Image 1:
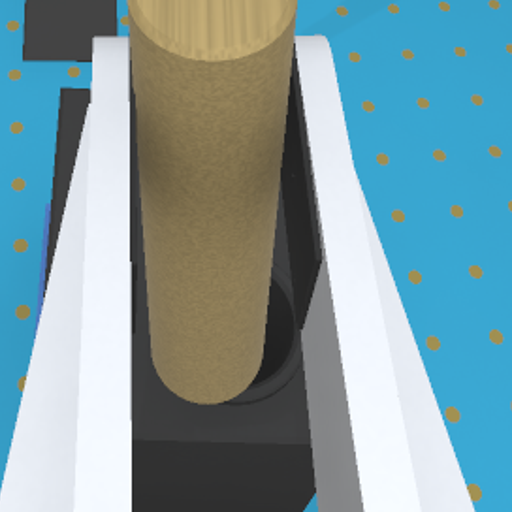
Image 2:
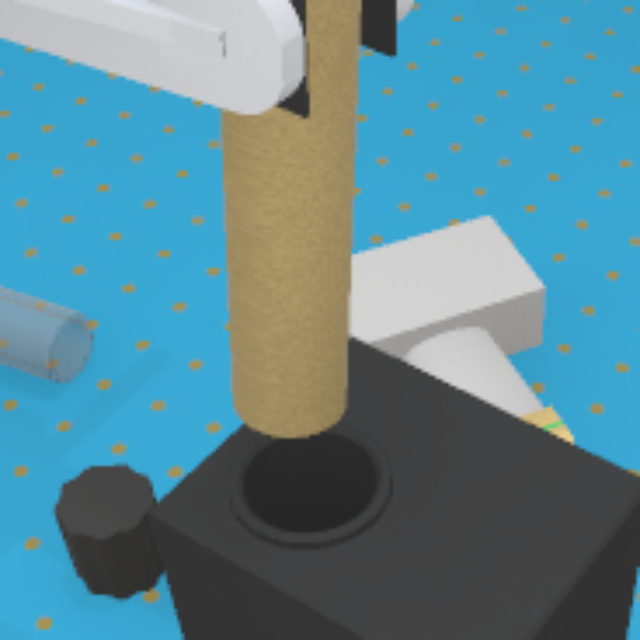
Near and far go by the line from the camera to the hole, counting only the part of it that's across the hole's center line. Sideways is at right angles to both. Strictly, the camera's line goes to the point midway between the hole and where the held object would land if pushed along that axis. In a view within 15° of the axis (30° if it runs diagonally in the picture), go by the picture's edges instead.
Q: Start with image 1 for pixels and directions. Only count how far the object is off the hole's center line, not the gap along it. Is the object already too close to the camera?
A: Yes

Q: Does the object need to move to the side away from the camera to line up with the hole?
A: Yes

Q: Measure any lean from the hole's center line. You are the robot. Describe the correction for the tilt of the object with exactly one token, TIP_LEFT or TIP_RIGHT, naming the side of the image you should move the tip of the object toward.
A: TIP_LEFT

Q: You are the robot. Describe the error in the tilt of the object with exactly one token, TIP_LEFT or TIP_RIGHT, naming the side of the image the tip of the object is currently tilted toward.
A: TIP_RIGHT

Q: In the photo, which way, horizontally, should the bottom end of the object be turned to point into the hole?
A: Left

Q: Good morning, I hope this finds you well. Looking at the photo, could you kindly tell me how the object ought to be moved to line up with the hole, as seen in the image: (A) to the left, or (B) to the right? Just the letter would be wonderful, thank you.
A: B

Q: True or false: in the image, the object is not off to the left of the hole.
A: False
